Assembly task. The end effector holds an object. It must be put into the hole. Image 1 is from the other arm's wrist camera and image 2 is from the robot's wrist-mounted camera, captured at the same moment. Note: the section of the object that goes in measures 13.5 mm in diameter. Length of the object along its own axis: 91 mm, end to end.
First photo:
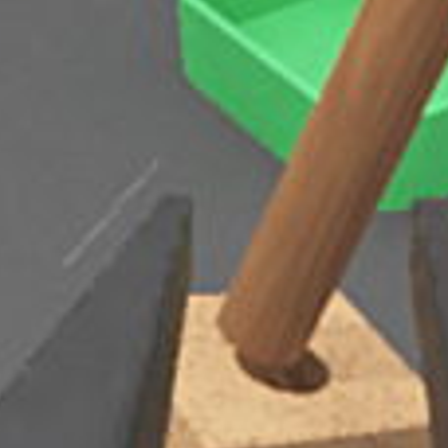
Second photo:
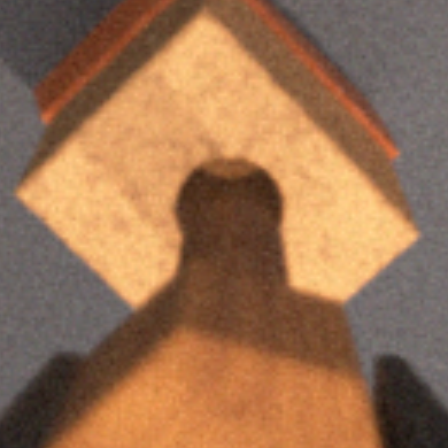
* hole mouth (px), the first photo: (282, 364)
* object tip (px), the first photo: (260, 334)
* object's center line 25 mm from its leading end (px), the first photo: (330, 190)
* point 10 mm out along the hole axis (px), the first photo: (302, 306)
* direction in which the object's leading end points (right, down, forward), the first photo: [-0.39, 0.83, 0.40]
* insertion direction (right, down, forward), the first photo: [-0.28, 0.87, 0.40]
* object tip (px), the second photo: (233, 250)
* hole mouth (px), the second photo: (229, 210)
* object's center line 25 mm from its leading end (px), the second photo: (231, 293)
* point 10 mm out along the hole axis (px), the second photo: (229, 233)
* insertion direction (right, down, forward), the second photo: [0.00, -0.35, 0.94]
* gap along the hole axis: 3.6 mm
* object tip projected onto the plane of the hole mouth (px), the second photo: (233, 241)
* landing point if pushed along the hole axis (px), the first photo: (253, 355)
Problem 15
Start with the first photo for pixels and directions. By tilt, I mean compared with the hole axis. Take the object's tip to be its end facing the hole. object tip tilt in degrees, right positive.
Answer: -7
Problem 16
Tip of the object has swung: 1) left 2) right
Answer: 1
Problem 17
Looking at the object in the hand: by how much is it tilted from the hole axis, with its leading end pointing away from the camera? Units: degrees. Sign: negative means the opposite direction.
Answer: 0
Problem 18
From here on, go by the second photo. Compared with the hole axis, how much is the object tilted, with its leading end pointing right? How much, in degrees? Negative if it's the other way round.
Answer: 0
